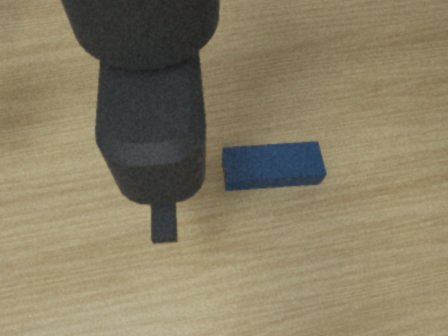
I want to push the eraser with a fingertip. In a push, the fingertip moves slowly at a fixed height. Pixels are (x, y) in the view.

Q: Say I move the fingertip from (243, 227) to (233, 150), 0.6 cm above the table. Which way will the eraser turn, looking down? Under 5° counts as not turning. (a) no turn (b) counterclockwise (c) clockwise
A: c
